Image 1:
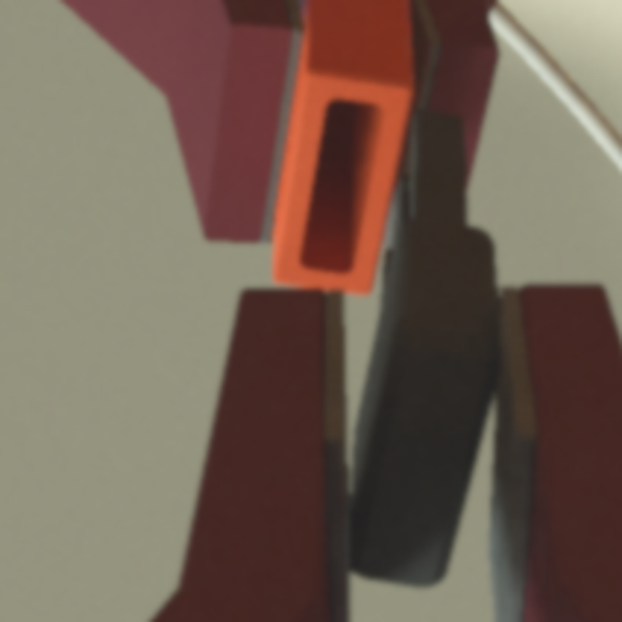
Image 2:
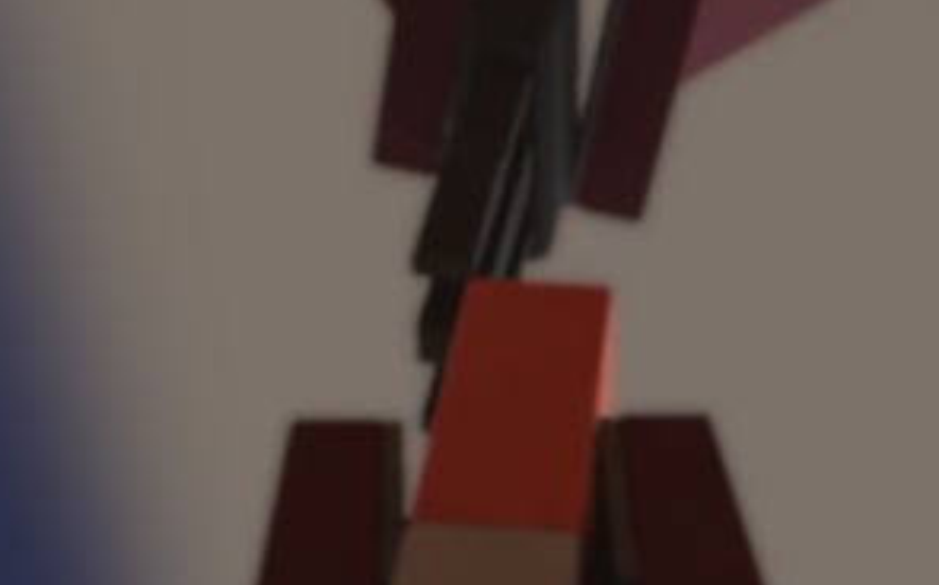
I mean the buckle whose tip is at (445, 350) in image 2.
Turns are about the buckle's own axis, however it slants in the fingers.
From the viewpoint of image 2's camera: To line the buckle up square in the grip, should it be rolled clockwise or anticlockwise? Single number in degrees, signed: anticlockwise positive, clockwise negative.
-11
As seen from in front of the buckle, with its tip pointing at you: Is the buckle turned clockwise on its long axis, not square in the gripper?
No
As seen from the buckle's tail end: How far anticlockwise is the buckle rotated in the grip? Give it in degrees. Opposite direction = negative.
-11
